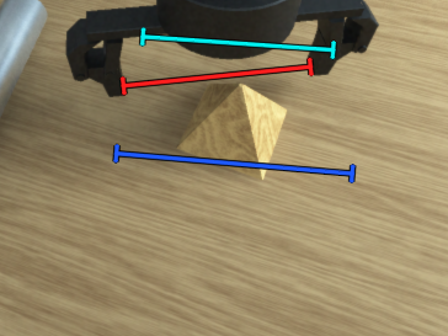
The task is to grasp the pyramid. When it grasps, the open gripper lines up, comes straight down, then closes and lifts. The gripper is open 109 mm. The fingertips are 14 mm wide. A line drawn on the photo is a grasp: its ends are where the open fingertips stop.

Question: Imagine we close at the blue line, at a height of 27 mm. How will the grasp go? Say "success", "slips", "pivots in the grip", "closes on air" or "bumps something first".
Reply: closes on air
